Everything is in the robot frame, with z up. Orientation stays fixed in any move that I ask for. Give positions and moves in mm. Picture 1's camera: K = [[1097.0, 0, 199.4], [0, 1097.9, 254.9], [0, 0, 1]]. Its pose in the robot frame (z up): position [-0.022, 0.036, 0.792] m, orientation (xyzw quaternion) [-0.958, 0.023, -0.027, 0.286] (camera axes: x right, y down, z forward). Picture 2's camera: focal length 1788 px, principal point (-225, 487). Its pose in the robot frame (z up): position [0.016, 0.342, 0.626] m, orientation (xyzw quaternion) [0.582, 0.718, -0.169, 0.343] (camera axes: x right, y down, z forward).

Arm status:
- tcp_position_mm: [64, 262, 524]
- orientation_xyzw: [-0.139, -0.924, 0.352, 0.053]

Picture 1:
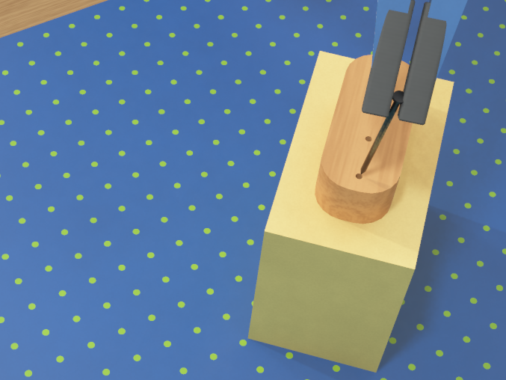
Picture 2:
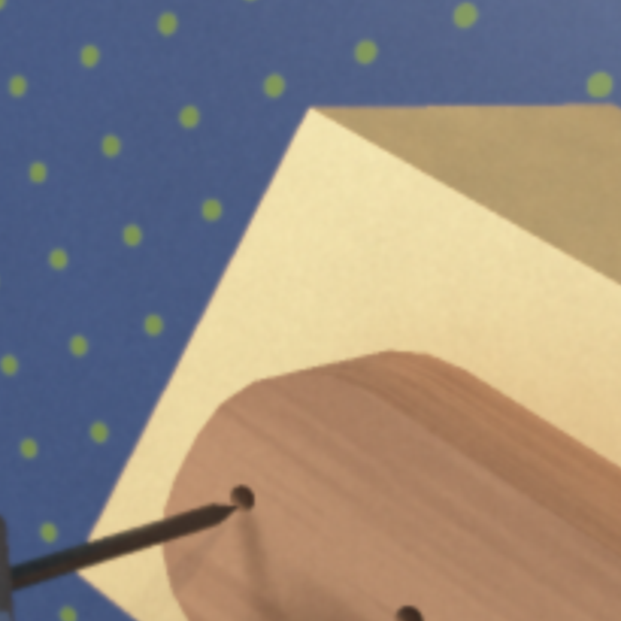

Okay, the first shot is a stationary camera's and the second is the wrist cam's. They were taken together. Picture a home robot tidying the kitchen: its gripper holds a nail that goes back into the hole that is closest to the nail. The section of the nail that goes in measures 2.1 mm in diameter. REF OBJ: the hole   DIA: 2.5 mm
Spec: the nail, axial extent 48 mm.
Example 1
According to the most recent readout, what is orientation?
[-0.139, -0.924, 0.352, 0.053]
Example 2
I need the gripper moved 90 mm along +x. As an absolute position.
[154, 262, 524]
